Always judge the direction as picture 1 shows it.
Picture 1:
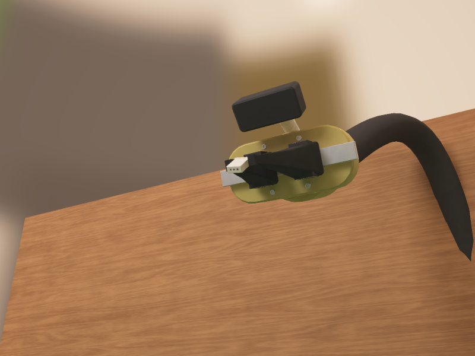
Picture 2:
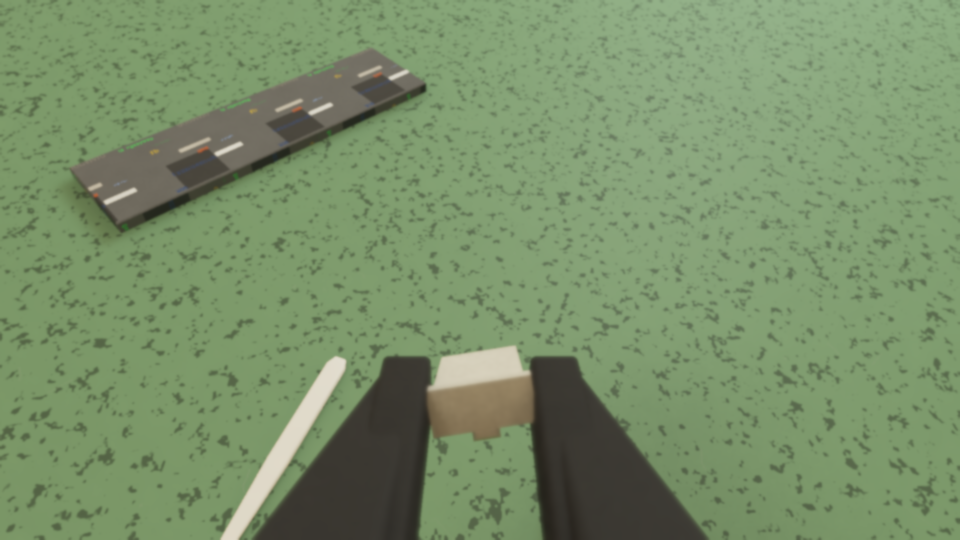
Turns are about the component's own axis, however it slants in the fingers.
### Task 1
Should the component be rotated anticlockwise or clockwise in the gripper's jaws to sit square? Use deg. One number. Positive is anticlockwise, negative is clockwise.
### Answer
9.2
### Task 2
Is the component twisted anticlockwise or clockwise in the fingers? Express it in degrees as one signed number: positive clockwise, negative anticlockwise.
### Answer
9.2
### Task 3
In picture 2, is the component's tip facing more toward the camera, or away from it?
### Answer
Away
